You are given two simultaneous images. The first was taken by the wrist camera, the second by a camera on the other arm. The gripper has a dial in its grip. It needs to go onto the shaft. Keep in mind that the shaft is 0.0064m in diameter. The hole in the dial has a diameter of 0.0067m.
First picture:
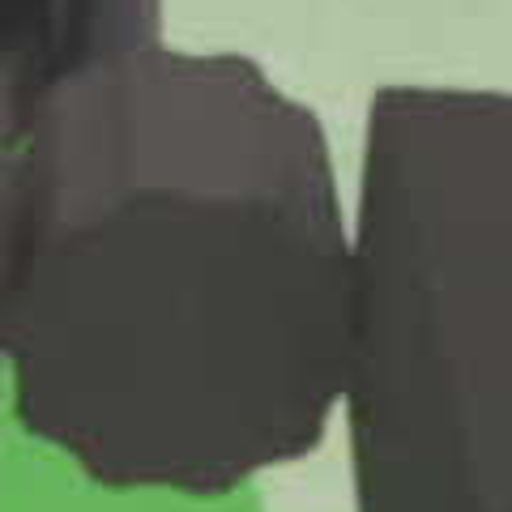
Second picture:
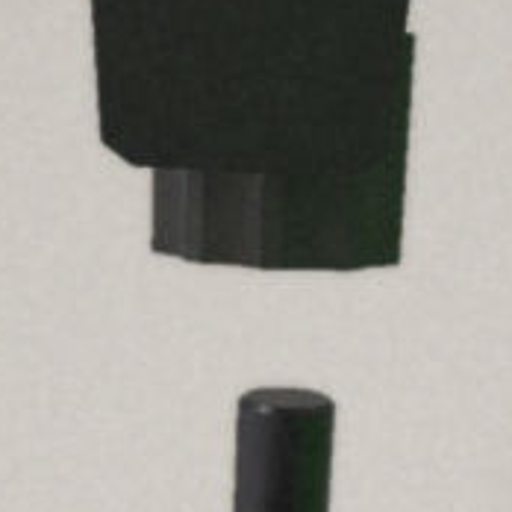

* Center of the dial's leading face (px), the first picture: [170, 189]
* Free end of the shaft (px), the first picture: [100, 120]
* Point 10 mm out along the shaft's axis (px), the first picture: [95, 218]
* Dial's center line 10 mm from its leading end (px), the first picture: [179, 300]
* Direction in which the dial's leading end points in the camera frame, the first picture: [-0.05, -0.43, 0.90]
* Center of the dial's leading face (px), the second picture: [276, 254]
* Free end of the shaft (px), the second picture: [287, 396]
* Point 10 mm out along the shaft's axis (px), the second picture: [295, 239]
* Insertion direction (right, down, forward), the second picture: [-0.05, 0.94, 0.35]
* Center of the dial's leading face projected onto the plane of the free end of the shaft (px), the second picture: [270, 383]
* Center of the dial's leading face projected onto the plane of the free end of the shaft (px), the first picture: [169, 108]

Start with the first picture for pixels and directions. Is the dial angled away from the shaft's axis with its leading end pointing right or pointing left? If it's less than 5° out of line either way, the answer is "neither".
neither

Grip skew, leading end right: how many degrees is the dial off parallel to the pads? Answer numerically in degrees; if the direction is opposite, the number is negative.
-2

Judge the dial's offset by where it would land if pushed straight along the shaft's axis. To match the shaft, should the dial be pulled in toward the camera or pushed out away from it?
Pushed out

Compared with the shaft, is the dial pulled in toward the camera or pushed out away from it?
Pulled in

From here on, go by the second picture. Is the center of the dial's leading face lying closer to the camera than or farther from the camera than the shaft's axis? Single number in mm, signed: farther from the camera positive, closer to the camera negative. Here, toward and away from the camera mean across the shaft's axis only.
3.5

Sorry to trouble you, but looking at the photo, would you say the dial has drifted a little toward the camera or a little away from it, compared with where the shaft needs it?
away
